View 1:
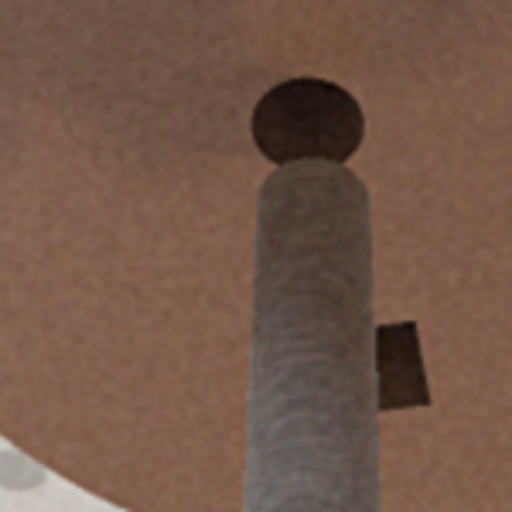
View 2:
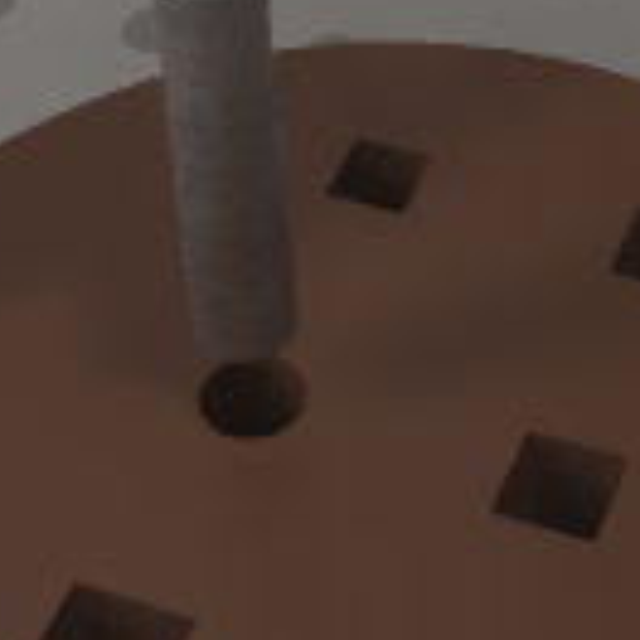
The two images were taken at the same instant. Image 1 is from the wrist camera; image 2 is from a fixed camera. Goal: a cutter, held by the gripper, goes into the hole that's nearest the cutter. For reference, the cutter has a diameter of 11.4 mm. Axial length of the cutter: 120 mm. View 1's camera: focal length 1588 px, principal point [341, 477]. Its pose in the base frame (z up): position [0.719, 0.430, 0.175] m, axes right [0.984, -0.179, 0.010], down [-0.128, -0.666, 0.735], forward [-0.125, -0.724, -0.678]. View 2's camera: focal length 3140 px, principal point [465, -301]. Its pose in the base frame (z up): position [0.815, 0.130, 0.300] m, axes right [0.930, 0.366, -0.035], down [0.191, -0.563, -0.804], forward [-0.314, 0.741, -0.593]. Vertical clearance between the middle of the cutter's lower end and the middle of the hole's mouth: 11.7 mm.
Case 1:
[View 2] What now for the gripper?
Shift the cutter 0.7 mm away from the camera. Then slide it straight in.
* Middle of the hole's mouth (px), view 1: [307, 126]
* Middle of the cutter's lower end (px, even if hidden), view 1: [313, 198]
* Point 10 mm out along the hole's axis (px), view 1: [307, 184]
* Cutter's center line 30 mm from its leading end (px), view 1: [312, 409]
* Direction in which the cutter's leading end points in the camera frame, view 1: [-0.01, -0.73, 0.68]
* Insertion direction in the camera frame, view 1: [-0.01, -0.73, 0.68]
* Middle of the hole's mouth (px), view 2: [252, 396]
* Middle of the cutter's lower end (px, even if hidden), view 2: [246, 328]
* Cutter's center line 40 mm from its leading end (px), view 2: [216, 54]
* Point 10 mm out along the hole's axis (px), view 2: [246, 334]
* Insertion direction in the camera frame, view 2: [0.04, 0.80, 0.59]
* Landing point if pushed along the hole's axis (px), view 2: [255, 401]
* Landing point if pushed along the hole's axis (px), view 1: [313, 130]
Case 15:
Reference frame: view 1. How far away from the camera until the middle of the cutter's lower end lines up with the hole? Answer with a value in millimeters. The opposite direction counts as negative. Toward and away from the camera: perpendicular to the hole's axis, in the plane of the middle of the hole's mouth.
-0.4
